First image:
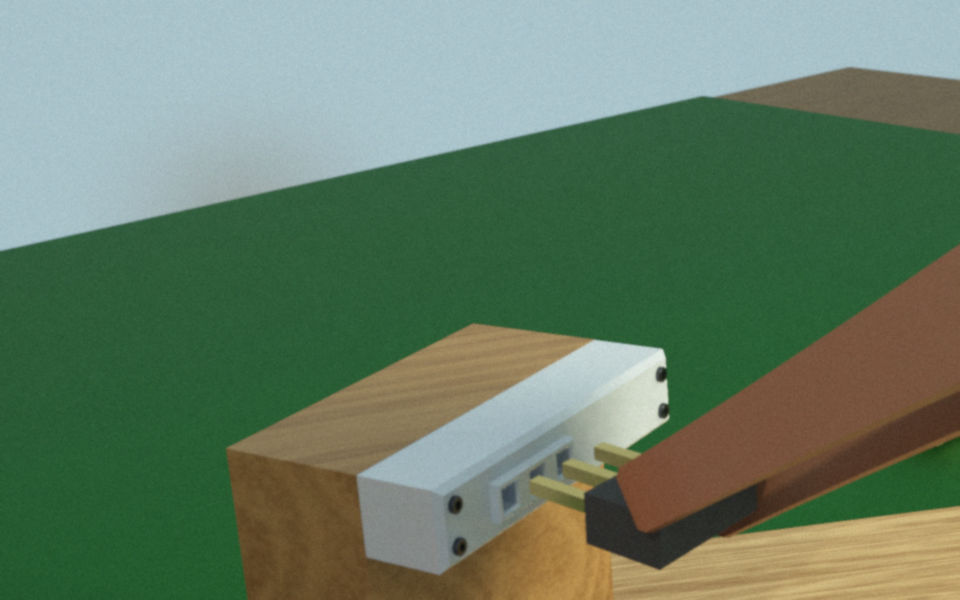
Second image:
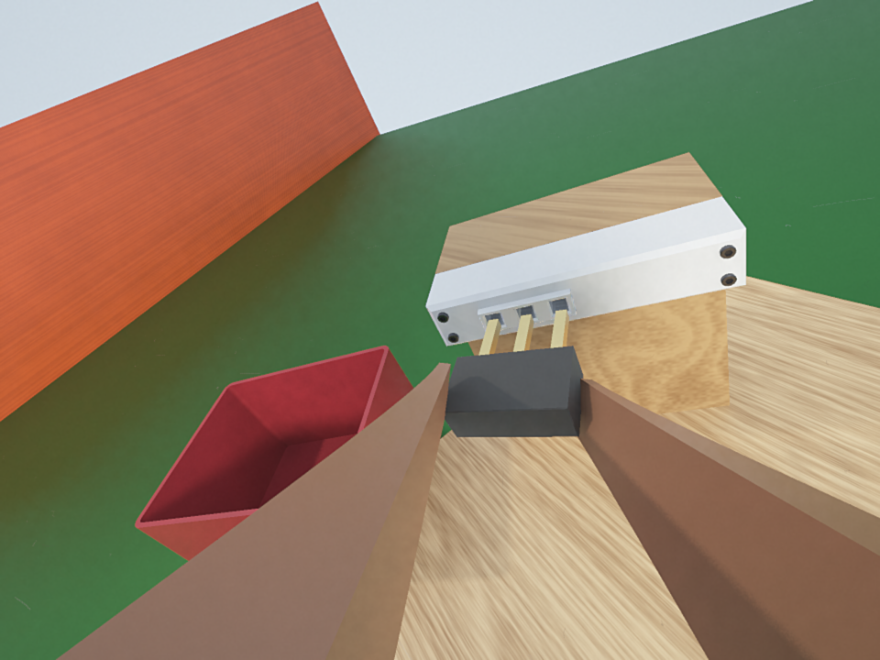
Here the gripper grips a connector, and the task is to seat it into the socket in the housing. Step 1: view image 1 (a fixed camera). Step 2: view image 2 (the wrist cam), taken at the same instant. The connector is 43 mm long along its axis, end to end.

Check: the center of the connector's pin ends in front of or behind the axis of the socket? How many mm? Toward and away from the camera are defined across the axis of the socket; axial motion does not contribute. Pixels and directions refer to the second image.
in front, 4.2 mm

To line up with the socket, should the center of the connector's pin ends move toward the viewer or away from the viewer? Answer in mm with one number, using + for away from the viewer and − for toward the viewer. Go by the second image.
4.2

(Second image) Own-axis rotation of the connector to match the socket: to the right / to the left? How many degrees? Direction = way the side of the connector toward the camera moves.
right, 1°

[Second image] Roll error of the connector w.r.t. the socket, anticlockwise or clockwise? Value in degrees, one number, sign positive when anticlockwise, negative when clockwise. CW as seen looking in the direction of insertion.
1

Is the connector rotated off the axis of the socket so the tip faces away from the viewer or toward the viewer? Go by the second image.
toward

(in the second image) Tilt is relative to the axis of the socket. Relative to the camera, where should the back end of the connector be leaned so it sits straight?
Toward the camera

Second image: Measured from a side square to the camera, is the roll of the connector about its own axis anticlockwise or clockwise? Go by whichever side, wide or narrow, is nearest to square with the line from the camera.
anticlockwise

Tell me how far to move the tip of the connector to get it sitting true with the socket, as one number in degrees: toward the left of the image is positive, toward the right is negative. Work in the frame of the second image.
7°

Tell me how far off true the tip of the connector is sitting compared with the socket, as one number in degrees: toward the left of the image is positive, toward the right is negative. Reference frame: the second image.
-7°

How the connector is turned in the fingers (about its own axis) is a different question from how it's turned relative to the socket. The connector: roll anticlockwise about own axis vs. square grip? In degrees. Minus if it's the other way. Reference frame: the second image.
27
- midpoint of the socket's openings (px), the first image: (538, 479)
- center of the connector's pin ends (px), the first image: (567, 467)
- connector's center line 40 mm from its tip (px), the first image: (699, 510)
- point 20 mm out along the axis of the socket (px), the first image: (607, 492)
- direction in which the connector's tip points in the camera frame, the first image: [-0.72, -0.18, 0.67]
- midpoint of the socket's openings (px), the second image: (526, 314)
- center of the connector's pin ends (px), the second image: (527, 318)
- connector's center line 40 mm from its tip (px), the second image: (508, 415)
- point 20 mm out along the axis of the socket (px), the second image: (525, 352)
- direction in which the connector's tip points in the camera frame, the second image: [0.26, -0.70, 0.67]
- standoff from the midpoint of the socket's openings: 7.7 mm
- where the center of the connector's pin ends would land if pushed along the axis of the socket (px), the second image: (527, 305)
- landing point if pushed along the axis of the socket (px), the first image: (541, 462)
